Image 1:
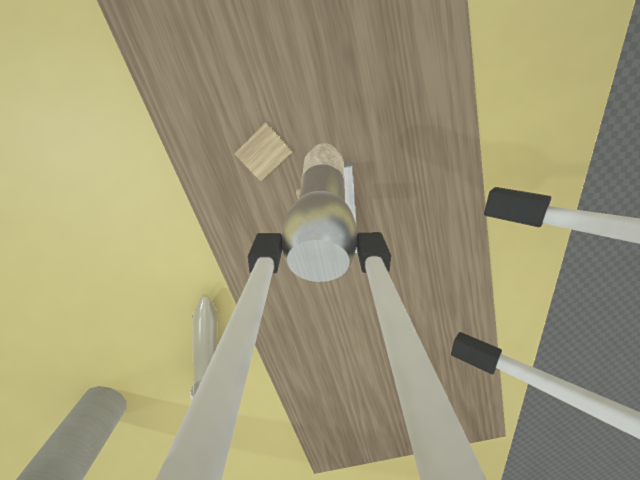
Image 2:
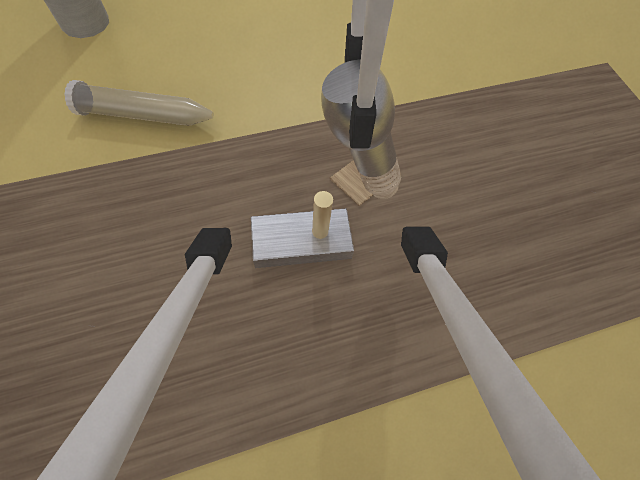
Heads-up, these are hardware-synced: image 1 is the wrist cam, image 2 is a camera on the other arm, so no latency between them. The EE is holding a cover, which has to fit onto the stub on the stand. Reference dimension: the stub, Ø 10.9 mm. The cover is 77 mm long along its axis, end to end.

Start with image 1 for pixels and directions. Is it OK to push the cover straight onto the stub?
Not yet. Swing the cover's rear end 2.7 deg right and 21.7 deg up in the image, pivoting on its leading end. Shift the cover 6.3 mm right and 34.9 mm down in the image. Then guide it straight on.
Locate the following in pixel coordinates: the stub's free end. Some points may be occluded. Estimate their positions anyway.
(334,216)
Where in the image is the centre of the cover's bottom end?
(324,156)
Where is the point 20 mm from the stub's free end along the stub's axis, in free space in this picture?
(336,228)
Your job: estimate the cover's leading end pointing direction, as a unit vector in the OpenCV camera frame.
[0.03, -0.70, 0.71]
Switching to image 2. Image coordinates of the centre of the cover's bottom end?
(384,187)
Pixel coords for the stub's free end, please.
(323,199)
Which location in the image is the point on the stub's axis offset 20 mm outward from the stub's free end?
(325,179)
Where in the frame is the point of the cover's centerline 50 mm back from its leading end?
(364,127)
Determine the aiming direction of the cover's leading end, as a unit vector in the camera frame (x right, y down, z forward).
[0.33, 0.44, 0.84]
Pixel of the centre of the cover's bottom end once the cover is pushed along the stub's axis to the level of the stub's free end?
(383,190)
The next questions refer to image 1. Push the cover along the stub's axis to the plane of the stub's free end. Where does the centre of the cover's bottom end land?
(324,155)
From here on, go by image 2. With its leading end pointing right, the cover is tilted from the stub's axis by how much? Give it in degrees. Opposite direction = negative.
21.7
